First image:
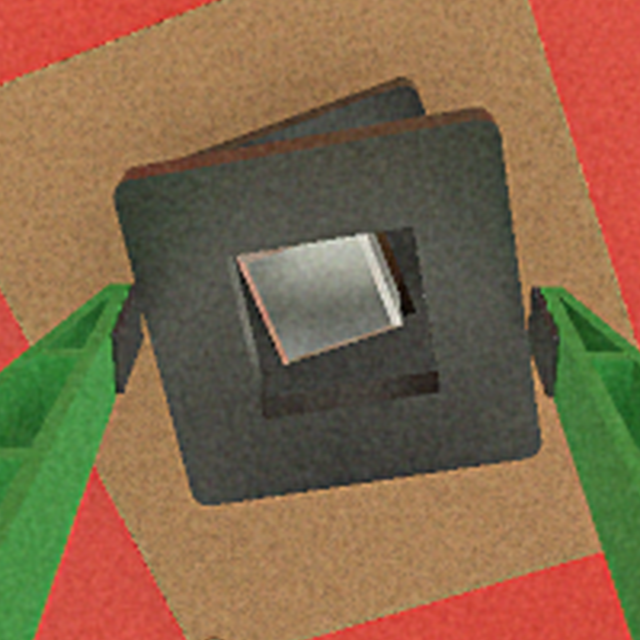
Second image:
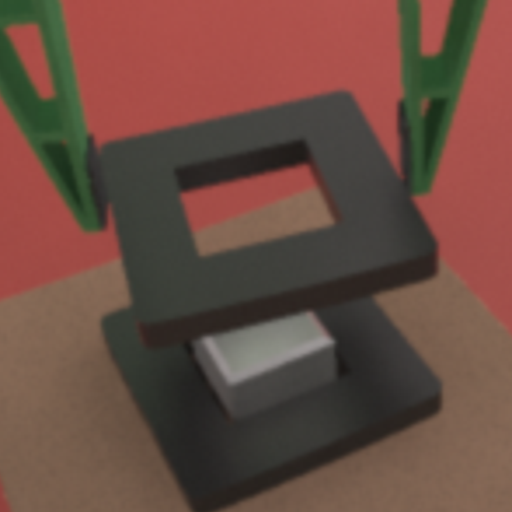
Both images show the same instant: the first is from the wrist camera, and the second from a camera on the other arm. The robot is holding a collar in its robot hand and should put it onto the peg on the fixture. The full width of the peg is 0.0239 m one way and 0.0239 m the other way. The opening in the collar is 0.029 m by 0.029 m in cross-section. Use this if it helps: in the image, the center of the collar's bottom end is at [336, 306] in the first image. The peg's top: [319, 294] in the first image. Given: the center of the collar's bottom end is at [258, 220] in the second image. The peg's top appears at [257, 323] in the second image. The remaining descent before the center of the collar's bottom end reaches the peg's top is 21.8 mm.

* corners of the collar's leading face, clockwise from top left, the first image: [117, 168], [492, 103], [536, 433], [200, 483]
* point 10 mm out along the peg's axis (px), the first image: [319, 318]
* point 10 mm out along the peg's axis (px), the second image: [252, 289]
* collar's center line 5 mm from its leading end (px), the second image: [256, 202]
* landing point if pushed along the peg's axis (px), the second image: [269, 295]
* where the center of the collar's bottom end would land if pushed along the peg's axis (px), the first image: [336, 255]
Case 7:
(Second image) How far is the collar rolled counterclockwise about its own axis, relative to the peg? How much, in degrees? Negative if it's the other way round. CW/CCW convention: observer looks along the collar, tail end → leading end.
-10.6
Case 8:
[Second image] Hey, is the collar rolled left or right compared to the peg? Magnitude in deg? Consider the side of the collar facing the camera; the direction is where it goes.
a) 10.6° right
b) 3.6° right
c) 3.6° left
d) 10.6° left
d
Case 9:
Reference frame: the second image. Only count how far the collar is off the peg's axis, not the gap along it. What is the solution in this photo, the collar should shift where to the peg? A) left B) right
A
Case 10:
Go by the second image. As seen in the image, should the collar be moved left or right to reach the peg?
Left
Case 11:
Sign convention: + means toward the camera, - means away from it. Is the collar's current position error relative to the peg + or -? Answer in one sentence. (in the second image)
The error is -.
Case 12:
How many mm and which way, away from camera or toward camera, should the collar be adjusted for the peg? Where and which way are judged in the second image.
8 mm toward the camera.
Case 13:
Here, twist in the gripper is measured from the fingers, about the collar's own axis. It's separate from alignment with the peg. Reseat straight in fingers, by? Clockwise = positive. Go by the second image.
+10.6°
